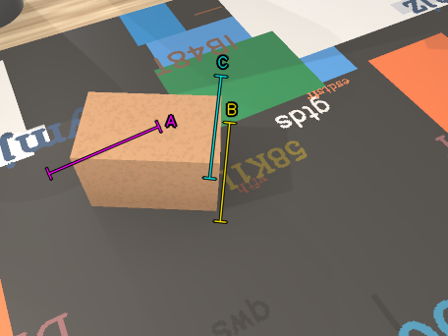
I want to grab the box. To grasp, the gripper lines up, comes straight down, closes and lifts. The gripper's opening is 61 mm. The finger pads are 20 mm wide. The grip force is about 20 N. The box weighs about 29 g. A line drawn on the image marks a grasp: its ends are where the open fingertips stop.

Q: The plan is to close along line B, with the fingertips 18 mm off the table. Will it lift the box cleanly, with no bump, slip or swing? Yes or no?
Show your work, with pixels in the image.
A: Open fingertips: (220, 221) and (229, 122)
Way in: clear.
The fingers overlap it by 25 mm from their tips.
Width at the pads: 40 mm
Once gripped, the pads press on it head-on.
Weight: about 29 g
Center of mass: (154, 153), 32 mm horizontally from the middle of where it's gripped
The pads can hold that.
Answer: Yes
